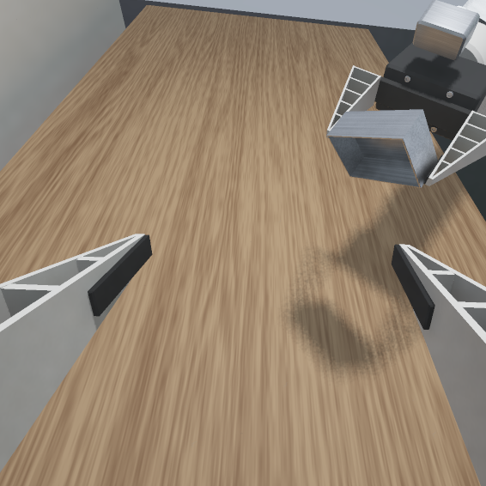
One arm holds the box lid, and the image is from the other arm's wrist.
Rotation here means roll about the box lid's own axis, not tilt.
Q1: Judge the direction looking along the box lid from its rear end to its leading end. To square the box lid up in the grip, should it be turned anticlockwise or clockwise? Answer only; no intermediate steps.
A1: anticlockwise
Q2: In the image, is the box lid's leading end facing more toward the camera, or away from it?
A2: toward
